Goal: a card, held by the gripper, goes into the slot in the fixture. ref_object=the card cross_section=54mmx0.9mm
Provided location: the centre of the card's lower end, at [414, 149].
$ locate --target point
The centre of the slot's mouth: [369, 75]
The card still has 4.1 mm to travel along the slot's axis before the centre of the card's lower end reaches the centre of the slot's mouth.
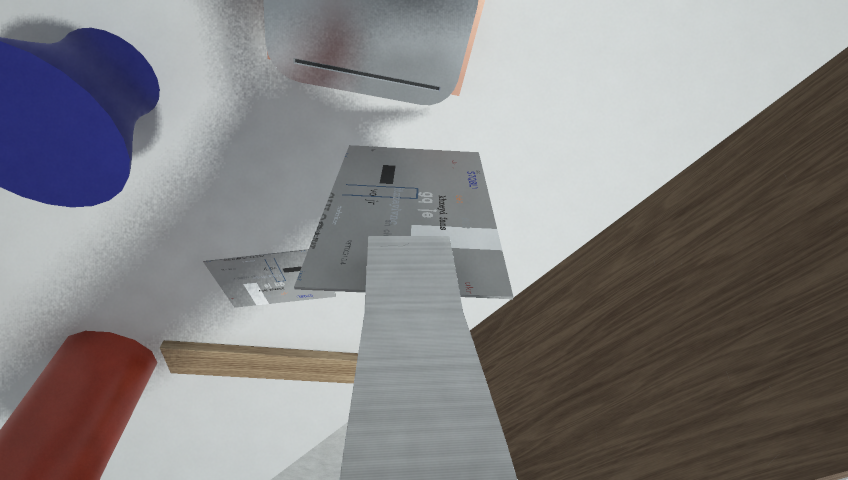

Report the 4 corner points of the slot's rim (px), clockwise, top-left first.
[297, 59], [437, 87], [436, 90], [297, 63]
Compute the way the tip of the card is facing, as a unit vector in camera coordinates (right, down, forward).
[0.01, -0.59, 0.81]
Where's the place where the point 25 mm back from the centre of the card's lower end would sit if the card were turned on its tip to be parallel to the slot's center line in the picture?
[415, 183]
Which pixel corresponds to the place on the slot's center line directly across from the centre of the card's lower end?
[368, 79]
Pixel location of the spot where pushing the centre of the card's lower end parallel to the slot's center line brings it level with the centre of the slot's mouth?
[414, 144]
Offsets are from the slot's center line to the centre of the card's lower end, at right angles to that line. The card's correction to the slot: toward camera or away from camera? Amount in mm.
Toward camera, 28 mm.
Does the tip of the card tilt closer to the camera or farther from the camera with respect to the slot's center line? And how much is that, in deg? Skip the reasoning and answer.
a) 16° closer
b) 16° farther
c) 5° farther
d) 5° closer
c
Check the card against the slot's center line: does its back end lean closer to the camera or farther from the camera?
Closer
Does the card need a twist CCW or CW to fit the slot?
It needs a 9° twist CW.
